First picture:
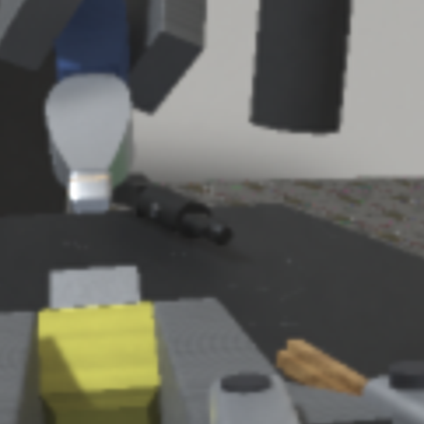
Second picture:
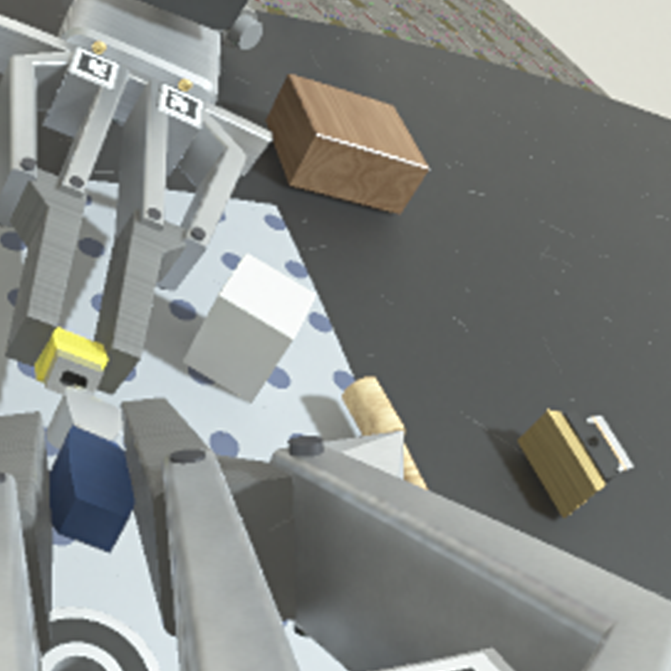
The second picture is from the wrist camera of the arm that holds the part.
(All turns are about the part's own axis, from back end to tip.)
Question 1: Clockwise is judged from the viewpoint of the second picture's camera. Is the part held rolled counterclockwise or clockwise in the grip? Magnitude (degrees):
clockwise, 30.7°
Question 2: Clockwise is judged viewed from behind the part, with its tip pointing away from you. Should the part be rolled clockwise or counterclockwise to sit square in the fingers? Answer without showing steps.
counterclockwise
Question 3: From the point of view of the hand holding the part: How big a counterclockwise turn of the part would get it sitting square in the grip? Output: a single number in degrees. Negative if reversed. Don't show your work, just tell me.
30.7
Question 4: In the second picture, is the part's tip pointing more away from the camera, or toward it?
away
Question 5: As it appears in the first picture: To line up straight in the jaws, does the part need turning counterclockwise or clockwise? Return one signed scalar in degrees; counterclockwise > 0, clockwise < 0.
-30.7
